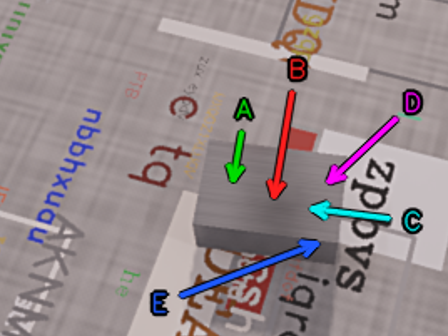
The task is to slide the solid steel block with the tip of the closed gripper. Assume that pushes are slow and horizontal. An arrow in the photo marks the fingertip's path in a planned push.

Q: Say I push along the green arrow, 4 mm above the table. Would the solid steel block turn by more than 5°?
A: Yes.
